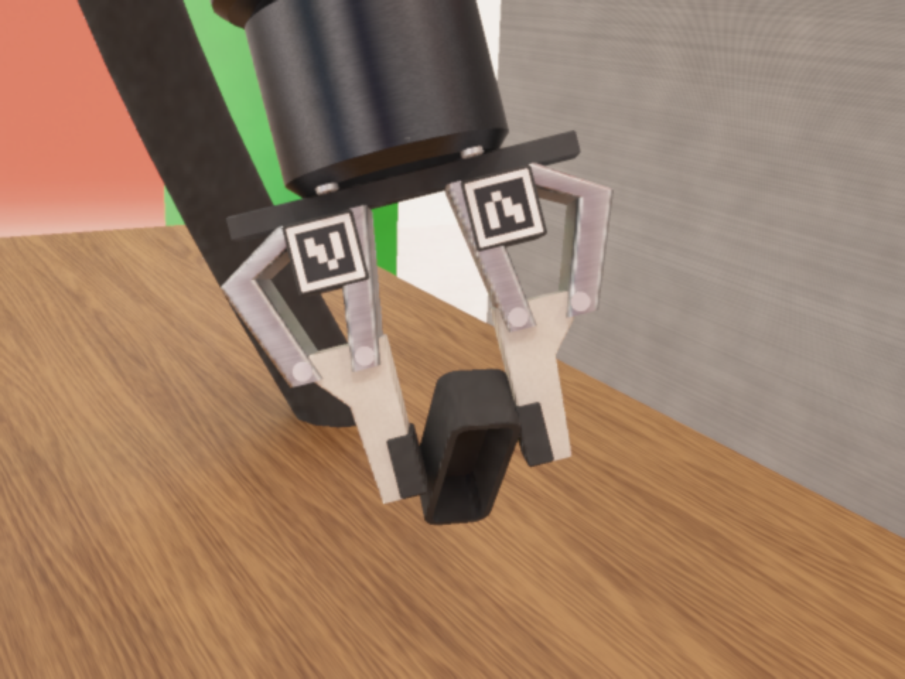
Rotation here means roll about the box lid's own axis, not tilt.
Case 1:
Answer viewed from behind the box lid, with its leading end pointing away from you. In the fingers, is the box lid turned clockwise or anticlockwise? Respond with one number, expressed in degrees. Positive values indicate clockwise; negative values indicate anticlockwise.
-18

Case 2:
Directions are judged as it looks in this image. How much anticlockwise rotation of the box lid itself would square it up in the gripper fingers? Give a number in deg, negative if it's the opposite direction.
18

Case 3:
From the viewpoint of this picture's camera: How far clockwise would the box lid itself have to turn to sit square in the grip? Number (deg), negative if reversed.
-18
